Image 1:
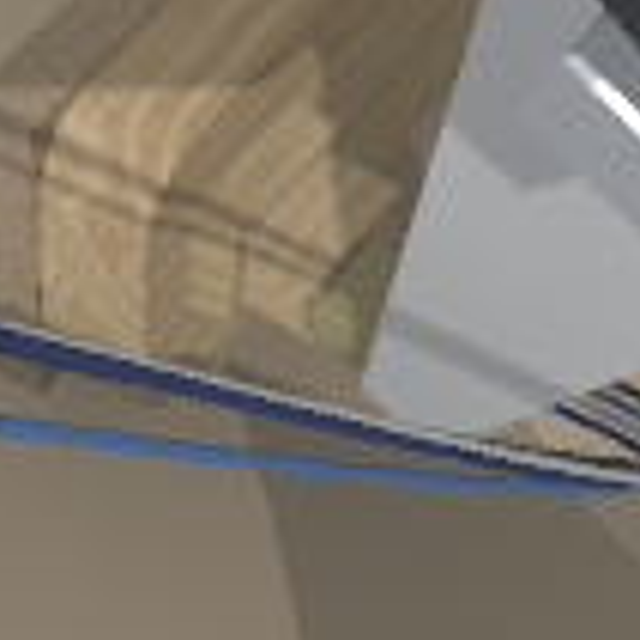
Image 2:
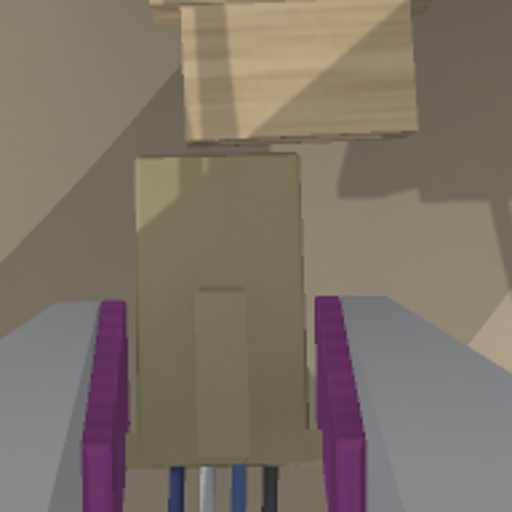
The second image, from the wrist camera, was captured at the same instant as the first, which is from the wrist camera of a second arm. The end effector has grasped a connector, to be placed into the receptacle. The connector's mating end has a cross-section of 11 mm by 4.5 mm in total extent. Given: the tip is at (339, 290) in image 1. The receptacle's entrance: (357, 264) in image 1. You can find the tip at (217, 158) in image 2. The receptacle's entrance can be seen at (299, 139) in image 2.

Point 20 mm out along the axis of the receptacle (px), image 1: (525, 351)
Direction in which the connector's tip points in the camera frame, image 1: [-0.82, -0.44, 0.37]
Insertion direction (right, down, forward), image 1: [-0.83, -0.50, 0.24]
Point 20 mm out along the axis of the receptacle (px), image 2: (314, 440)
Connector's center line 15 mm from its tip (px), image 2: (222, 386)
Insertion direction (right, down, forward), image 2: [-0.04, -0.98, 0.18]
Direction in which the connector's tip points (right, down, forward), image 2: [-0.02, -0.95, 0.32]
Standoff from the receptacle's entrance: 1 mm
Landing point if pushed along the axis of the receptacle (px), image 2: (216, 141)
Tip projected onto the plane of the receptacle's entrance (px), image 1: (330, 285)
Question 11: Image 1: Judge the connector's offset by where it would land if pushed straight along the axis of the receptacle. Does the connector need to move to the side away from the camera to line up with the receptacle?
Yes
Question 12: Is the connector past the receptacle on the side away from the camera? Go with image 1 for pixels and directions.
No
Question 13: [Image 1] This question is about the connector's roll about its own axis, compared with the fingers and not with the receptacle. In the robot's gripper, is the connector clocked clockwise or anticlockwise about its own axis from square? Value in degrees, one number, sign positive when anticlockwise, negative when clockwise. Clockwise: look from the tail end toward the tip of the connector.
0.0
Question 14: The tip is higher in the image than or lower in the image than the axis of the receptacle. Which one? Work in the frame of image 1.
Lower
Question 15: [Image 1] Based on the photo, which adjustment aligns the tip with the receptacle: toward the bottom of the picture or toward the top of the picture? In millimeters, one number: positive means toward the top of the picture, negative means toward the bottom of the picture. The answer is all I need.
3
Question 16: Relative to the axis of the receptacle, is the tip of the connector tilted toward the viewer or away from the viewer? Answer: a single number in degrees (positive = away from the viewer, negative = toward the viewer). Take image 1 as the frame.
7.1
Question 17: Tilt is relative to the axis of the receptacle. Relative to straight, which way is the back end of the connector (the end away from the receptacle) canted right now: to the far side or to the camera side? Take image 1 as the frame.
Camera side
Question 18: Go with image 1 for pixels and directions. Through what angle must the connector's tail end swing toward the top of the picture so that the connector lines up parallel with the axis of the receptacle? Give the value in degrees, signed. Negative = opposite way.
-4.5
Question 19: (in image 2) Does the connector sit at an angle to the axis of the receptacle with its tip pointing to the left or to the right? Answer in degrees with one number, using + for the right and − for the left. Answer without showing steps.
1.1
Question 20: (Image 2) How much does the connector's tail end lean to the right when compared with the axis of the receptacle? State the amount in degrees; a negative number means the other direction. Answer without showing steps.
-1.1
